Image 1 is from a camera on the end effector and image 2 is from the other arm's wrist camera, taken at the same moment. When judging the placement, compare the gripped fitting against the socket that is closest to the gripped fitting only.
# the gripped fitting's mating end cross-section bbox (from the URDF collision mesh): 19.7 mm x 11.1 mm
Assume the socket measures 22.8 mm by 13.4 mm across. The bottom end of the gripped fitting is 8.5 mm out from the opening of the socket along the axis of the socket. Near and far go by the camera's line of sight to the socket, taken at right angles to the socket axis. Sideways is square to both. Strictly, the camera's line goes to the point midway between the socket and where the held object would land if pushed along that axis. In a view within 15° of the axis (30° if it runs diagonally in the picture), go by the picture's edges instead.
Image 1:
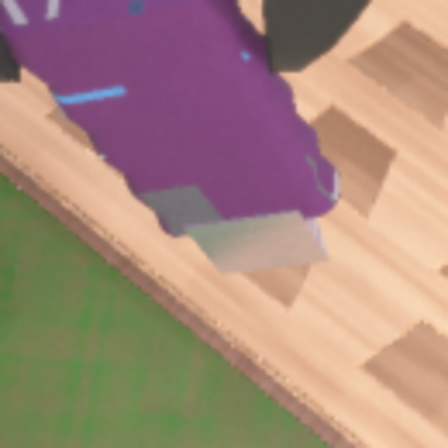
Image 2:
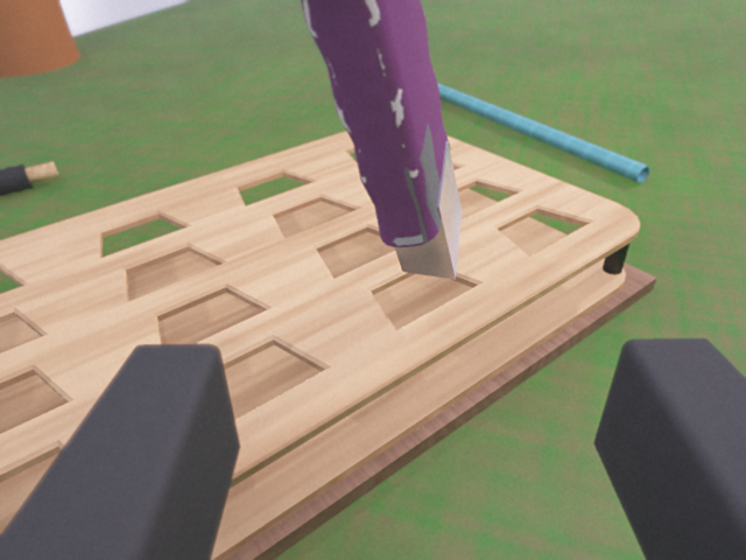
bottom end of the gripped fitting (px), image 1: (276, 241)
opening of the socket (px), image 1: (263, 242)
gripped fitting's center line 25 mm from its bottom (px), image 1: (228, 171)
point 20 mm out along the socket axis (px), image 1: (249, 207)
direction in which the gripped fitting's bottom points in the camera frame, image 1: [0.31, 0.46, 0.83]
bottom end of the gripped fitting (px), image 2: (433, 247)
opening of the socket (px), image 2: (418, 288)
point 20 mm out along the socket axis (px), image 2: (418, 205)
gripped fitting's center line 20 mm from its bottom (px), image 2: (412, 169)
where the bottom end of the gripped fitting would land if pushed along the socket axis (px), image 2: (432, 280)
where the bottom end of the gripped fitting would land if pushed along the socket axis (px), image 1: (282, 254)
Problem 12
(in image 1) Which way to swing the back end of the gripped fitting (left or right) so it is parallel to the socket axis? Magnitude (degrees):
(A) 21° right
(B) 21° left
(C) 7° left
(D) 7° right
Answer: D
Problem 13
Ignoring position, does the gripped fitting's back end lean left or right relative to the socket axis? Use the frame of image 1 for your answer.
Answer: left
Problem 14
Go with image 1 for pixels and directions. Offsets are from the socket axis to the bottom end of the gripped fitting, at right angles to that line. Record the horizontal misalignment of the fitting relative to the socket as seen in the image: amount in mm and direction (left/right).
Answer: 2.2 mm right
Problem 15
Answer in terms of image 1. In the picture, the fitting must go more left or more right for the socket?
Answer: More left
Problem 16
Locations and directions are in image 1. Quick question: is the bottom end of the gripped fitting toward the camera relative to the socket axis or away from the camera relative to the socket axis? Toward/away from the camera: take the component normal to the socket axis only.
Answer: toward
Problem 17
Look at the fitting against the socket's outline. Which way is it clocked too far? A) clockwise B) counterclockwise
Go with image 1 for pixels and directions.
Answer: B
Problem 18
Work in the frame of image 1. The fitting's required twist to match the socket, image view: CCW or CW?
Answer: CW
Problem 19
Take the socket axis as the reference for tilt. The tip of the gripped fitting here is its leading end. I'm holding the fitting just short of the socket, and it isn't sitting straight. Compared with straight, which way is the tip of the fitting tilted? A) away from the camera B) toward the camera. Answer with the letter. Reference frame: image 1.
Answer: B
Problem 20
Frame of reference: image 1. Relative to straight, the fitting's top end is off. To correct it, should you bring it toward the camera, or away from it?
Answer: toward
